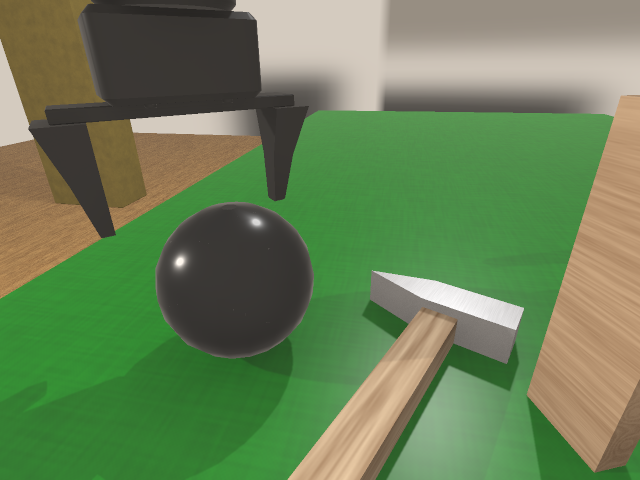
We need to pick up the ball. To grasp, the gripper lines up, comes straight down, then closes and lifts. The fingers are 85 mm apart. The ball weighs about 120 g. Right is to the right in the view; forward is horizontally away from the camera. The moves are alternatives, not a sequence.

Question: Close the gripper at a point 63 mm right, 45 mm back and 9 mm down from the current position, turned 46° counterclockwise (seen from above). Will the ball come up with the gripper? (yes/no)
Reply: no

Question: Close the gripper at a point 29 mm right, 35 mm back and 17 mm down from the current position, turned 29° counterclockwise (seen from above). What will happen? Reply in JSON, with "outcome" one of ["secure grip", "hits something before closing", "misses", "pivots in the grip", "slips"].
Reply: {"outcome": "secure grip"}
